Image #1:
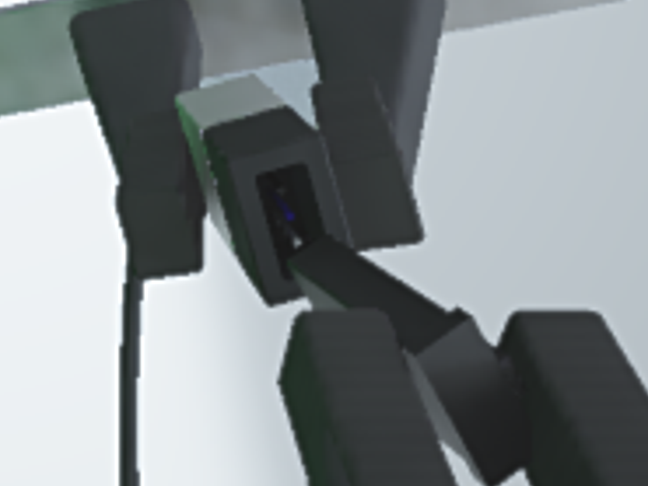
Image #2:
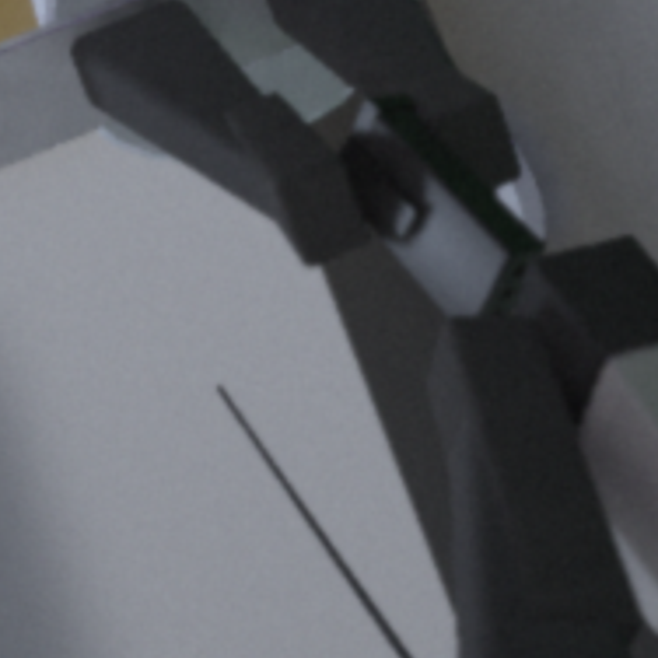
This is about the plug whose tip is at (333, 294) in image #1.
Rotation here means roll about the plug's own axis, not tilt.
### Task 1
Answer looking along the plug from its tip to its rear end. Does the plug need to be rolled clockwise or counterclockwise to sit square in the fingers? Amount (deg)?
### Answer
counterclockwise, 30°
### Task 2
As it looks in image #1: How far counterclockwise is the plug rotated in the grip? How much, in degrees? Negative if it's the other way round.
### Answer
30
